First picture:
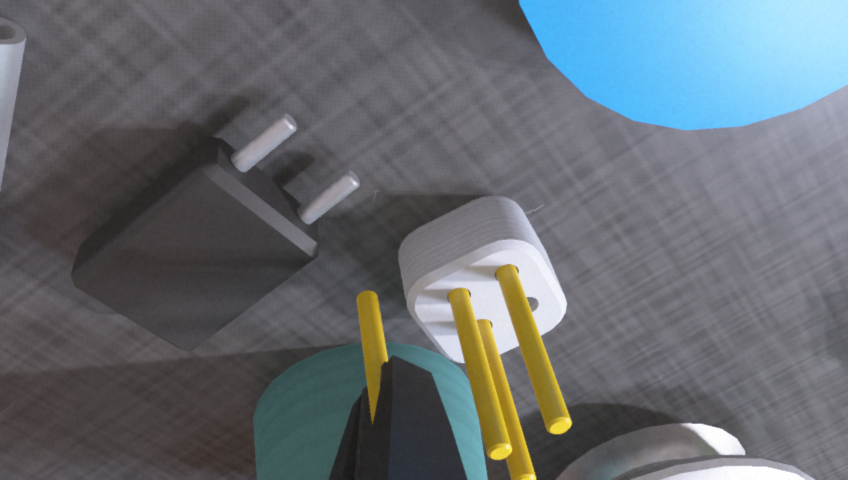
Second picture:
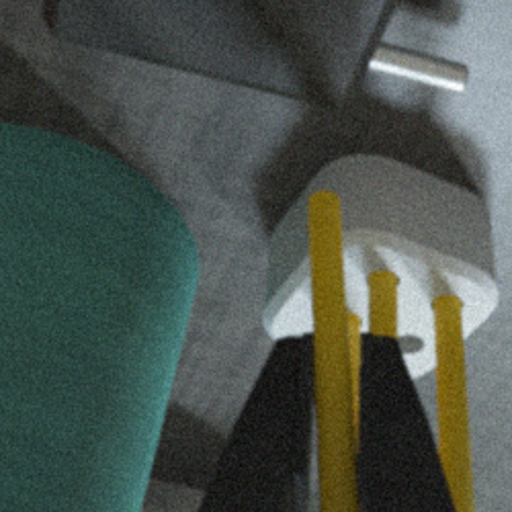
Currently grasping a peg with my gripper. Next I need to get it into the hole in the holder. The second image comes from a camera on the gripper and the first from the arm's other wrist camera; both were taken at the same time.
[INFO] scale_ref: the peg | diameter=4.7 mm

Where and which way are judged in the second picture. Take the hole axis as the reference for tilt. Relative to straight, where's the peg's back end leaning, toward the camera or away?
It's leaning toward the camera.
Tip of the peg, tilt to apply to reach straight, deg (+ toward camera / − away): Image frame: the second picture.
2°
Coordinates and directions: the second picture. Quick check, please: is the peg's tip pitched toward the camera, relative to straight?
No
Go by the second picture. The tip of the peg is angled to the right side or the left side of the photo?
It is angled to the left side.
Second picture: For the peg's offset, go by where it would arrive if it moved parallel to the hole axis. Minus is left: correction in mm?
14 mm
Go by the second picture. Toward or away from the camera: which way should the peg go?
Away from the camera
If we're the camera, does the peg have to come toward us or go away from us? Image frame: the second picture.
away from us
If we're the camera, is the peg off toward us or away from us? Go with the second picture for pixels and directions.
toward us
